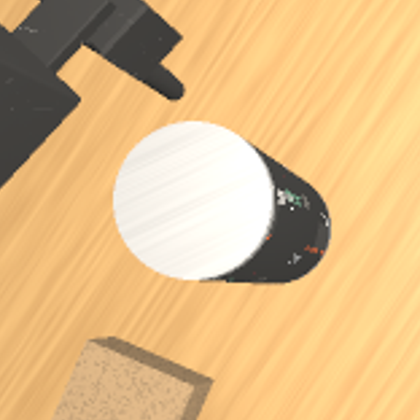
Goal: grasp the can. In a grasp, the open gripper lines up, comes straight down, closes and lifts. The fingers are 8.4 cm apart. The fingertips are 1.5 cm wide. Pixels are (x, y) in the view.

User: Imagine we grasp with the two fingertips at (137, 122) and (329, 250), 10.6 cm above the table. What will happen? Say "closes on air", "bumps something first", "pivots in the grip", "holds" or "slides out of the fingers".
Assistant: holds
